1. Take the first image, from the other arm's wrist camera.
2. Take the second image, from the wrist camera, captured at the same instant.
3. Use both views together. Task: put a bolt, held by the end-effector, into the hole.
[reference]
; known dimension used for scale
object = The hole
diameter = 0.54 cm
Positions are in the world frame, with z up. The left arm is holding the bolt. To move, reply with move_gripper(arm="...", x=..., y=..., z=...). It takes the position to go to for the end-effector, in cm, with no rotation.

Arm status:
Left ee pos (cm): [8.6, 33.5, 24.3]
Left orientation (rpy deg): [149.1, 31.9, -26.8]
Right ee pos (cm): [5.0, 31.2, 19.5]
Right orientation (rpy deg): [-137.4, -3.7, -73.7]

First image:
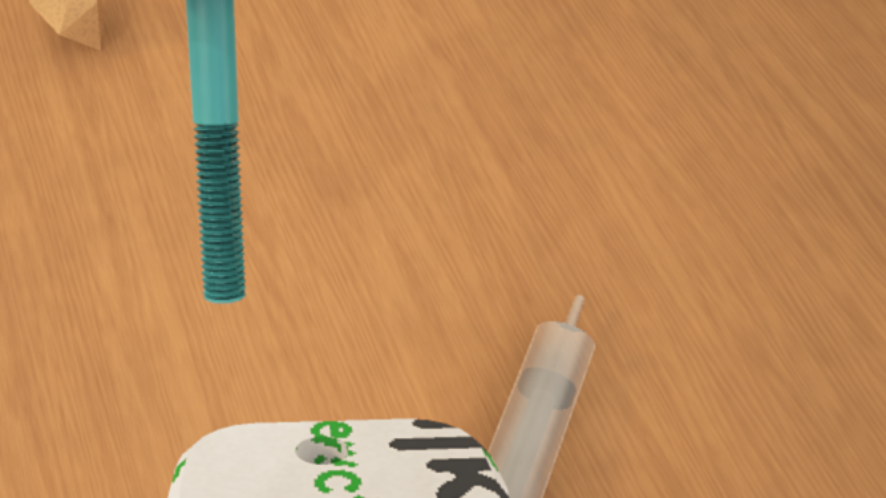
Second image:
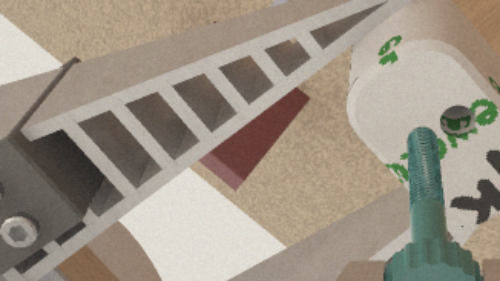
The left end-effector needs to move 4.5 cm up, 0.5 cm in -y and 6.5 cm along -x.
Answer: move_gripper(arm="left", x=2.1, y=33.0, z=28.8)
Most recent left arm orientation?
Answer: [149.1, 31.9, -26.8]
